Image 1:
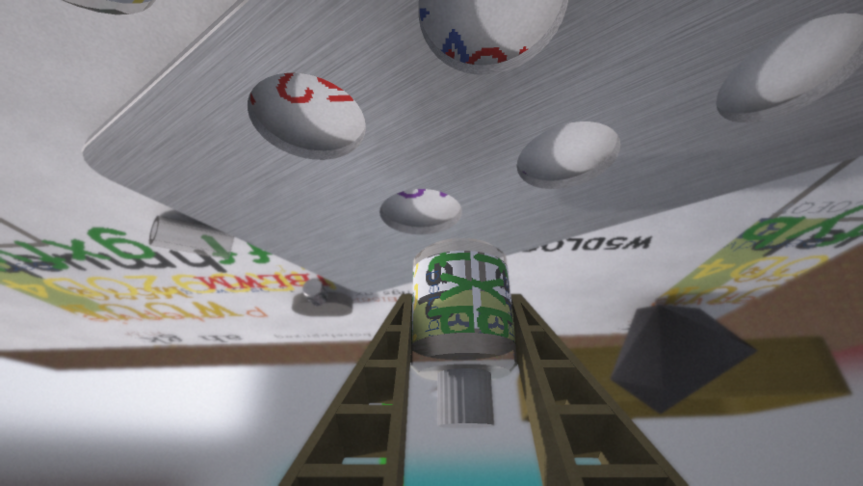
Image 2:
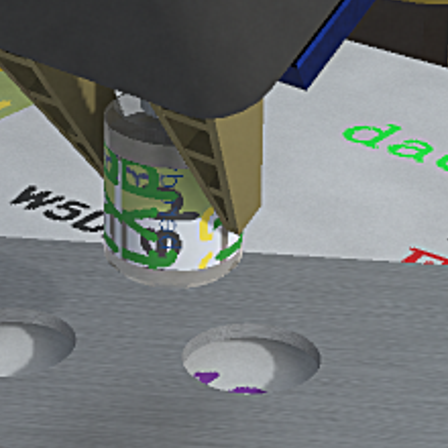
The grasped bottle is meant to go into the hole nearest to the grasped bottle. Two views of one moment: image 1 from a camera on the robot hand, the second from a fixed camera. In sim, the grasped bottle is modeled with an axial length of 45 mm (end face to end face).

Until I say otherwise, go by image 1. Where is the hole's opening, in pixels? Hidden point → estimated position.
[420, 213]
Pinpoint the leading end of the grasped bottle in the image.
[459, 257]
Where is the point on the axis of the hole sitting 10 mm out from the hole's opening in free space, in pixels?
[421, 238]
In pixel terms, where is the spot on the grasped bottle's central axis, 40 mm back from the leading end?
[465, 402]
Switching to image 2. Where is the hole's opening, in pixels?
[251, 357]
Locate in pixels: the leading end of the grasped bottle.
[173, 259]
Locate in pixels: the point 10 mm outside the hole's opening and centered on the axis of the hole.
[252, 315]
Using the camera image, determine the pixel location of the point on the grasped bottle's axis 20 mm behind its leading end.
[174, 169]
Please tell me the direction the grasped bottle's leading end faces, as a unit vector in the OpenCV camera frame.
[-0.05, 0.86, 0.51]
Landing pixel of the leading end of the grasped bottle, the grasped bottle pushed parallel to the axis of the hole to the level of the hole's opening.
[172, 360]
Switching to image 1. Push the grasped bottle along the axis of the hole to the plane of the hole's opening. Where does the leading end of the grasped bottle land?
[455, 193]
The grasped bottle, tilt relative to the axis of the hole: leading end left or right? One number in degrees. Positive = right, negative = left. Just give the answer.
1
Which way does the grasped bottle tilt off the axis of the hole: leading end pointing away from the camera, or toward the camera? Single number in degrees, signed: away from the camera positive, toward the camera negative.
0
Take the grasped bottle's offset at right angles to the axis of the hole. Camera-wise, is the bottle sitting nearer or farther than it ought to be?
nearer
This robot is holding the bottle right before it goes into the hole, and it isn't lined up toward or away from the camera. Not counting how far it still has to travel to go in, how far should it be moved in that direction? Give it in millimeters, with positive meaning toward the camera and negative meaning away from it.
-11 mm
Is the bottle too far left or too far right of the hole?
right
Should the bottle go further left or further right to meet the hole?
left
